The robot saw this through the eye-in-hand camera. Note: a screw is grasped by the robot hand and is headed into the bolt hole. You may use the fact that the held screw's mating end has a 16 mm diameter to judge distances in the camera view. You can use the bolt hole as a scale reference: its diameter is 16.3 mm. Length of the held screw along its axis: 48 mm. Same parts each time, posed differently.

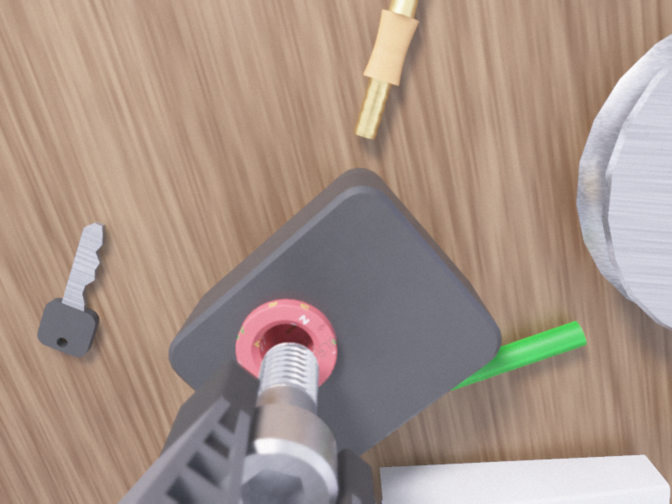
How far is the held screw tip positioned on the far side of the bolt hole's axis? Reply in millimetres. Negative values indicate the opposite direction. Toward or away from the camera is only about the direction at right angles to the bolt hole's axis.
-0.6
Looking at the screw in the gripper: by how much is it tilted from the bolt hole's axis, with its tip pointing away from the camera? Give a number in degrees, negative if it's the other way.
-3

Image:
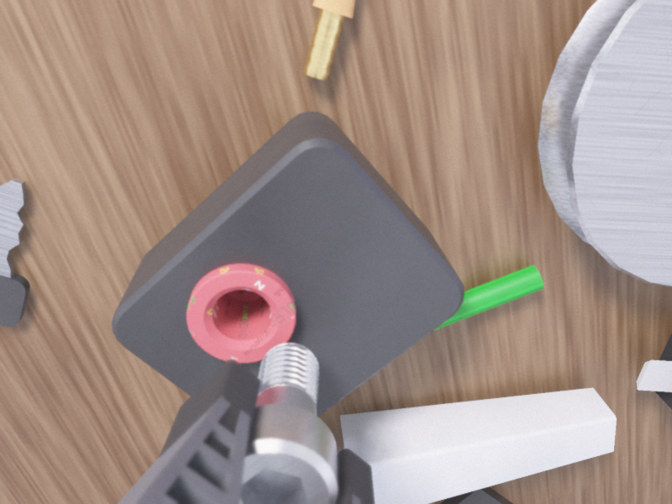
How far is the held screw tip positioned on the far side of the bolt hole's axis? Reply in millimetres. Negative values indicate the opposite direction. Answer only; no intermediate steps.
11.3
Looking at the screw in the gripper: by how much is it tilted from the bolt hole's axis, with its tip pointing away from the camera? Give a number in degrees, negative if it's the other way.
5

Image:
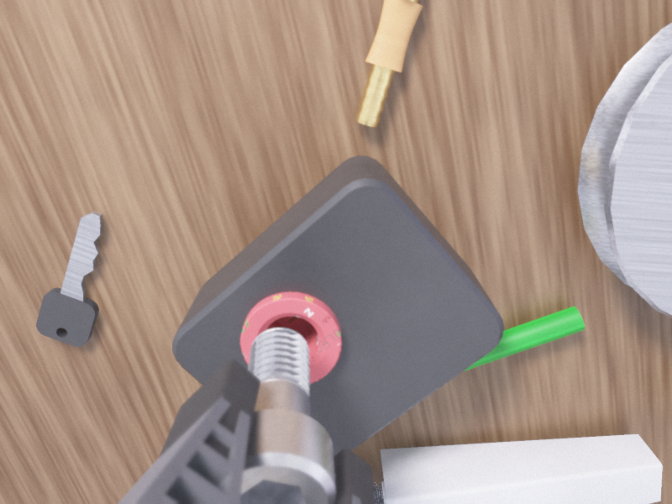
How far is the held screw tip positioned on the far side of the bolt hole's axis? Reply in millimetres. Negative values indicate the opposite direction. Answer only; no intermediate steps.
-3.9
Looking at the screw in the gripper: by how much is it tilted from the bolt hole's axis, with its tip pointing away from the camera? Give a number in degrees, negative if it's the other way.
-8

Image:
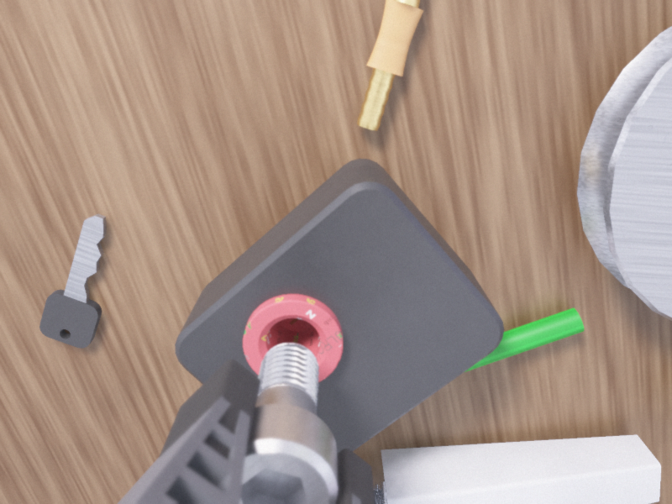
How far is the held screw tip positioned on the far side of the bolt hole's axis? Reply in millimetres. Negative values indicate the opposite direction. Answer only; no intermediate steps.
0.0
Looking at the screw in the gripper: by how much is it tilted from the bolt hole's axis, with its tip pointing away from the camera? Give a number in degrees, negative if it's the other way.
0

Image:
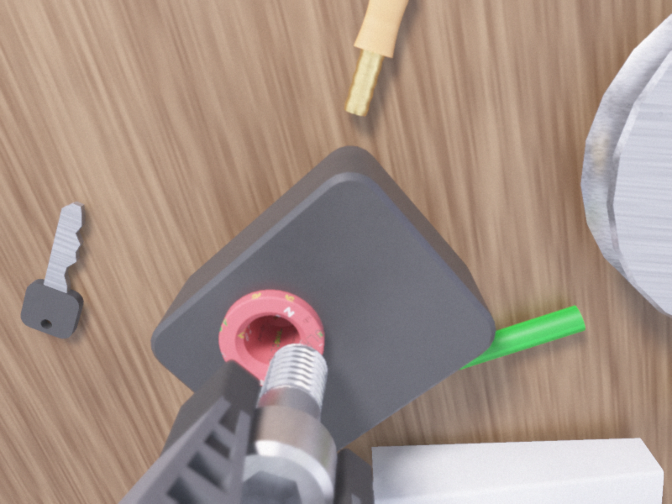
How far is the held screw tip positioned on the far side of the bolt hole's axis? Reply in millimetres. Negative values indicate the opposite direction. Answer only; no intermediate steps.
2.6
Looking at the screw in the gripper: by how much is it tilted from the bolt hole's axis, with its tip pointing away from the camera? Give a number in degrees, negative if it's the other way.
1

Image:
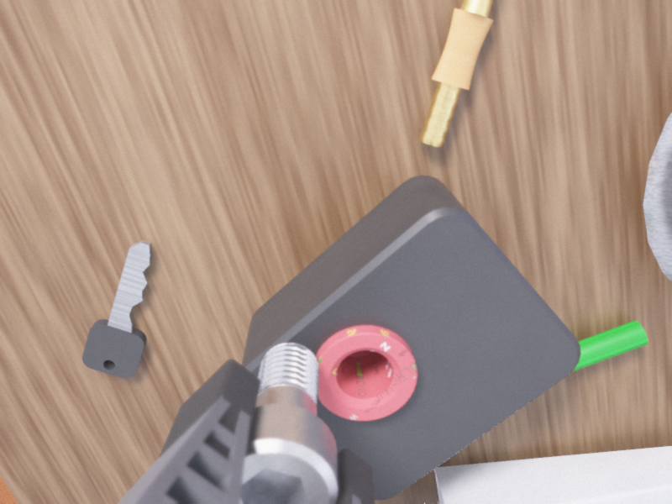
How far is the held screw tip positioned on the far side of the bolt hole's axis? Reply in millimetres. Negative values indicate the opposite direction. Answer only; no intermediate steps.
-5.8
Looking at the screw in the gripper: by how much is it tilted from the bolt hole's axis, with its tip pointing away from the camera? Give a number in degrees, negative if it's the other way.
2

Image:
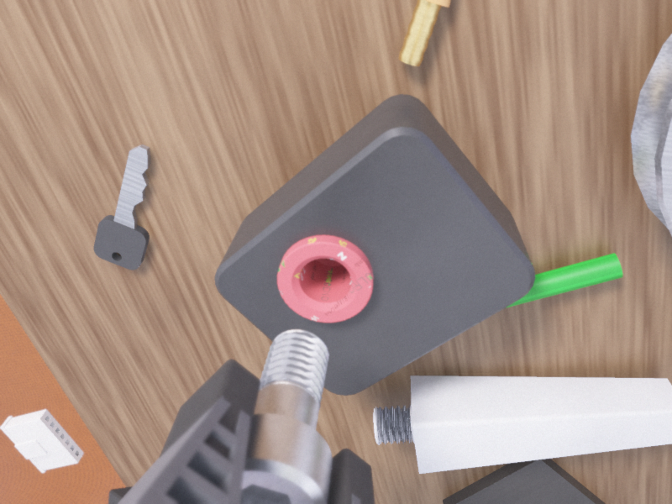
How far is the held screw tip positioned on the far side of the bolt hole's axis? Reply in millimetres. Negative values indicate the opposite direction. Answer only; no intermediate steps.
5.1
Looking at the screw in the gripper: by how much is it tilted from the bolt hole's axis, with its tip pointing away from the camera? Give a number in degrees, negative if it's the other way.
0
